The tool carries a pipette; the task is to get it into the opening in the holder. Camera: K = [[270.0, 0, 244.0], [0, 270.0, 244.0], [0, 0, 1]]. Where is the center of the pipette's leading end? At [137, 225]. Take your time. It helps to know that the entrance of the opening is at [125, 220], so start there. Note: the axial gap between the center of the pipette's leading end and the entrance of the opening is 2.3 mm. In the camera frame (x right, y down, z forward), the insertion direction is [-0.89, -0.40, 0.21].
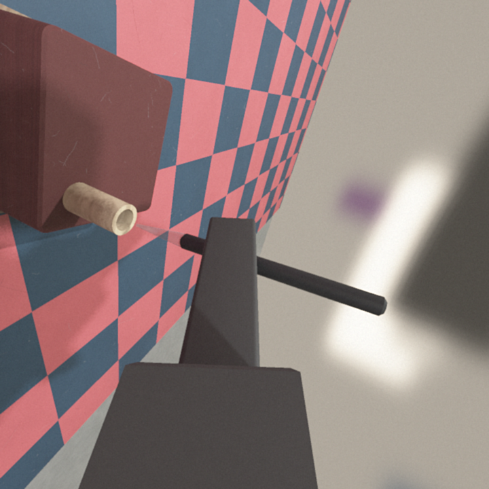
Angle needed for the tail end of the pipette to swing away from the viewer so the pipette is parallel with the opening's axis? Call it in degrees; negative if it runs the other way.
6
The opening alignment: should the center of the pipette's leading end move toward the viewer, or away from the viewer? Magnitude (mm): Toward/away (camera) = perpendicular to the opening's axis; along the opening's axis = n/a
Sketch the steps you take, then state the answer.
Tip at [137, 225], opening at [125, 220]
Gap along the axis ≈ 2.3 mm
Pushed straight in, it lands at [131, 222]
Its miss has a component of 7.3 px away from the viewer
Scale that way ≈ 1.7 px/mm
Offset = 7.3 / 1.7 = 4.3 mm
So: 4.3 mm toward
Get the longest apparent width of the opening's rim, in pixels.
23
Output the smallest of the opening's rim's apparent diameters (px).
15
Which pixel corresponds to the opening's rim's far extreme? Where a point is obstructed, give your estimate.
[131, 223]
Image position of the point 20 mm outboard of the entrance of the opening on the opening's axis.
[171, 241]
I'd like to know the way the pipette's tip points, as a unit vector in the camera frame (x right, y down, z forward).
[-0.91, -0.28, 0.30]
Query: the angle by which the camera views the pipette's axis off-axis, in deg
51
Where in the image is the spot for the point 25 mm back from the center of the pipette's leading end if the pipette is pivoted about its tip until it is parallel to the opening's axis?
[193, 252]
